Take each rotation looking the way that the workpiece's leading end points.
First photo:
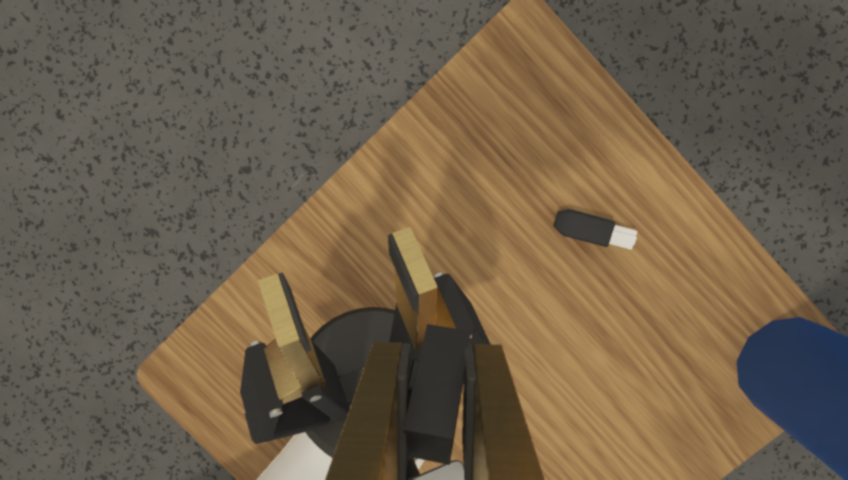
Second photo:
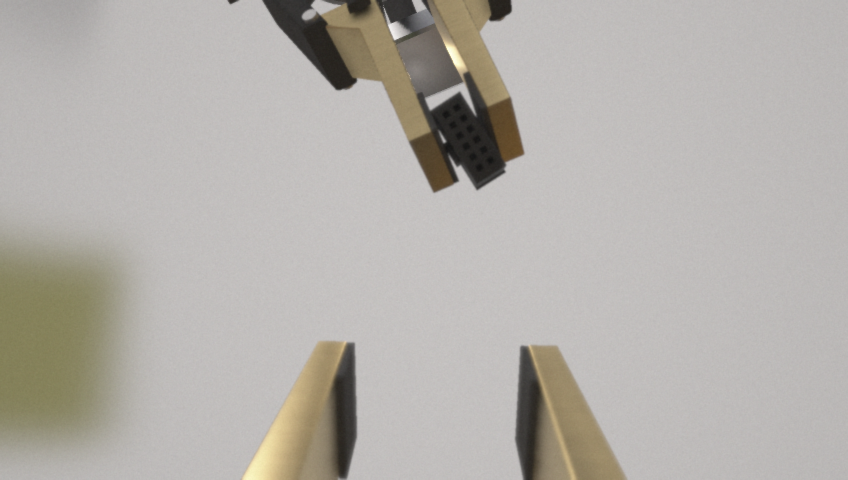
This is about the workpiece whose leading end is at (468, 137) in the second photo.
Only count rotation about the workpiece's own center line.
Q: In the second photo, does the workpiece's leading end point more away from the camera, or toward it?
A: toward

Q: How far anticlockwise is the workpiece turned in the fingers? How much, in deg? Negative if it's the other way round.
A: -9.4

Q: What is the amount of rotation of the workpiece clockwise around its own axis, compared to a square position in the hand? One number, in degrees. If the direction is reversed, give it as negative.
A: 9.4
